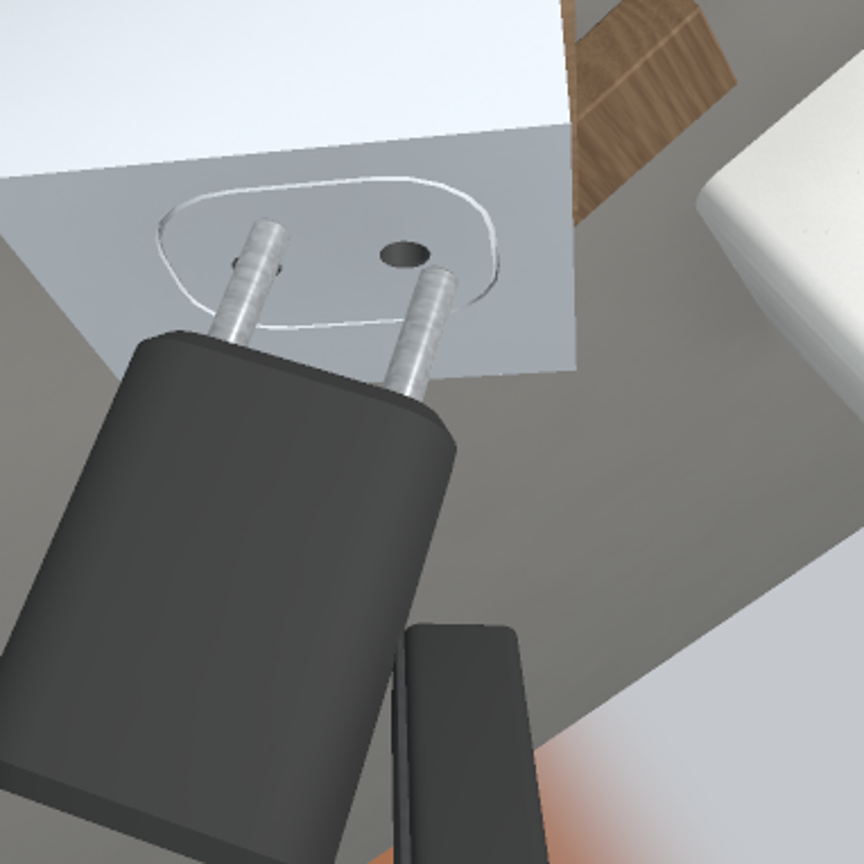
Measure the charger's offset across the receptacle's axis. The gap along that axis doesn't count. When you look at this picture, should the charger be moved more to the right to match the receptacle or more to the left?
left
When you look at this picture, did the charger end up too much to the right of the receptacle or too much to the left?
right
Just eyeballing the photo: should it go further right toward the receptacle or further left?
It should go further left.
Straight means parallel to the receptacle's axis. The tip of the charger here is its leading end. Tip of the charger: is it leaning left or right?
Right.
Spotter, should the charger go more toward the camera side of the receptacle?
No
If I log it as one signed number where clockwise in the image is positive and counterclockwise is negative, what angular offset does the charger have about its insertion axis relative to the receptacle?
11°
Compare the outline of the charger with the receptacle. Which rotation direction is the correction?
Counterclockwise
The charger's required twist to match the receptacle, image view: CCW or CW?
CCW
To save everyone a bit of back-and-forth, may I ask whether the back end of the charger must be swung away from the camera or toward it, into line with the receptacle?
Toward
